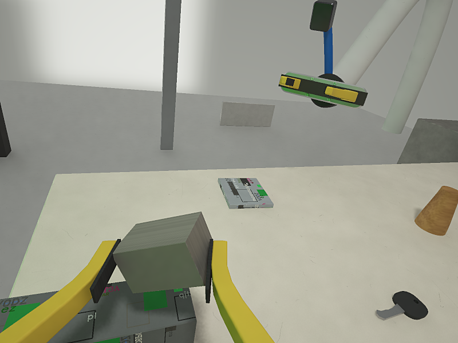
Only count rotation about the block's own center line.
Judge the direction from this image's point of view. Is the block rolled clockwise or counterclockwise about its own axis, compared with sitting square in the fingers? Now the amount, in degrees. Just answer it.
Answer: counterclockwise, 18.1°

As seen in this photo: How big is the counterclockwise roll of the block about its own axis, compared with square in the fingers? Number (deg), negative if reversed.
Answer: +18.1

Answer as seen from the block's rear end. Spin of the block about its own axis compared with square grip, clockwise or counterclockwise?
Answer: counterclockwise

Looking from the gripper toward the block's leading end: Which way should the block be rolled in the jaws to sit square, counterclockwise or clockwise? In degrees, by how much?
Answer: clockwise, 18.1°
